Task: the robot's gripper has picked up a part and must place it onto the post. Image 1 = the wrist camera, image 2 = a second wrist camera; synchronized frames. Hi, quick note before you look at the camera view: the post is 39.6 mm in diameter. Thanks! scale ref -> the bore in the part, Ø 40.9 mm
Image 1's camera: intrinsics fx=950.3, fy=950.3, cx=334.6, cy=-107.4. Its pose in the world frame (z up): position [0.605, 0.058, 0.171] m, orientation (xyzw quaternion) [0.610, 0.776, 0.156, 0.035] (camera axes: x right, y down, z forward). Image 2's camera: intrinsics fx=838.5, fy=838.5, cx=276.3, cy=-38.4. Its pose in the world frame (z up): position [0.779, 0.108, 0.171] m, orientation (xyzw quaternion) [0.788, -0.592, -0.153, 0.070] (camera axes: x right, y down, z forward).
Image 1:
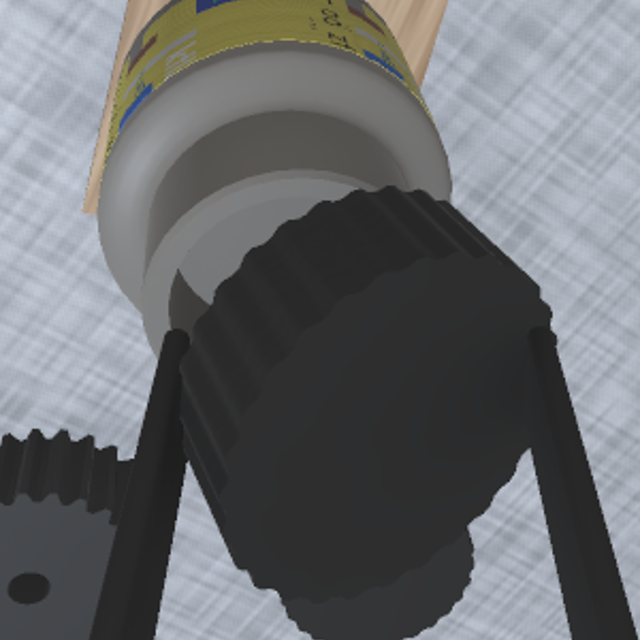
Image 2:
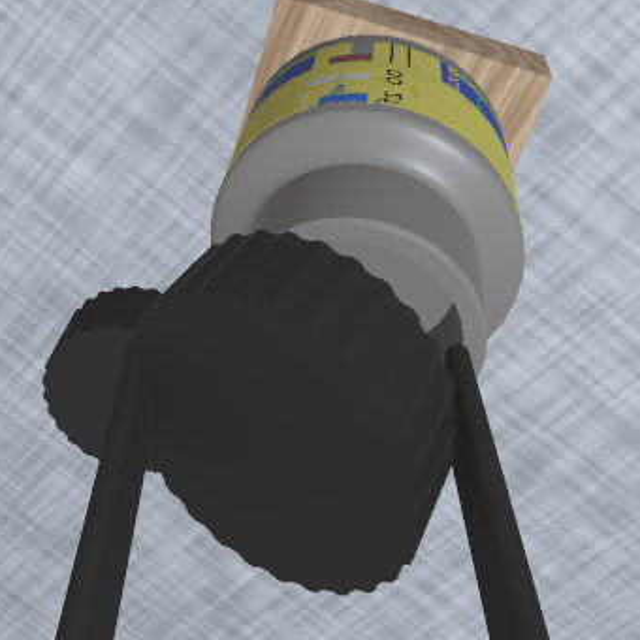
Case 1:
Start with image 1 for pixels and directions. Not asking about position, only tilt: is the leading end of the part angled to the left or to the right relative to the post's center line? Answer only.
Left
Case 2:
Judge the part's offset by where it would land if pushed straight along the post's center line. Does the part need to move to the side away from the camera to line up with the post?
No
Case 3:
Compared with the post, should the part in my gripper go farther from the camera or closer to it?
It should go closer to the camera.
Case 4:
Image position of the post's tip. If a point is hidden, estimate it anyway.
(291, 302)
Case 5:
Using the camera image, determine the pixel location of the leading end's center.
(343, 347)
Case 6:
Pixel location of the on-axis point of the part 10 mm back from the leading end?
(383, 402)
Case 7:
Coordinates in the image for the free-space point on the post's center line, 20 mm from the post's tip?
(307, 423)
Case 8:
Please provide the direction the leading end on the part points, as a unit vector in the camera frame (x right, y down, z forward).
[-0.47, -0.25, 0.85]
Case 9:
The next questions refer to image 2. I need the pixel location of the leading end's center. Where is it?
(309, 369)
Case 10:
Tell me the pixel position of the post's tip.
(354, 333)
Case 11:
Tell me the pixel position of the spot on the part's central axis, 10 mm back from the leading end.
(275, 419)
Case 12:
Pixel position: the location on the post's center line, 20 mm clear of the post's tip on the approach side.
(343, 442)
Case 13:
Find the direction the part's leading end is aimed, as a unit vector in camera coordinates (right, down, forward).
[0.49, -0.27, 0.83]
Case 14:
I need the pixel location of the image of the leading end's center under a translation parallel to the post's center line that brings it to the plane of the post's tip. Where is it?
(316, 327)
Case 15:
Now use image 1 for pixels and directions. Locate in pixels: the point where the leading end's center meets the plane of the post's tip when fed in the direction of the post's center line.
(334, 299)
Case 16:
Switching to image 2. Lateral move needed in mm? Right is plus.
5.9 mm
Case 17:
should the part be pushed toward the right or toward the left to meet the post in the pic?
toward the right
